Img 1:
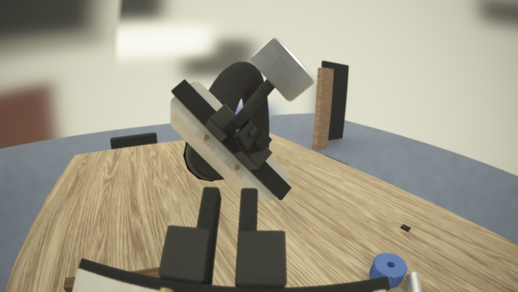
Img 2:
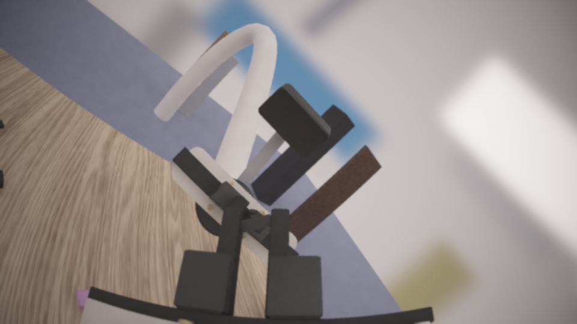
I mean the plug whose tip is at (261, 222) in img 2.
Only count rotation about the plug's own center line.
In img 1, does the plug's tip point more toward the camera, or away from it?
Toward
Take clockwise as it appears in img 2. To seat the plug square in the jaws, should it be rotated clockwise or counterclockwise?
Clockwise
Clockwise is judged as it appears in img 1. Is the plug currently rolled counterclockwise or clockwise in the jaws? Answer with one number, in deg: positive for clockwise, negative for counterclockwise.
+15
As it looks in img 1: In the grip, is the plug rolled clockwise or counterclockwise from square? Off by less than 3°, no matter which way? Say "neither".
Clockwise
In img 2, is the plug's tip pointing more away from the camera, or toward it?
Away
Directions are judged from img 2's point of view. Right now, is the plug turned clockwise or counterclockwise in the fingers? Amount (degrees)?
Counterclockwise, 15°
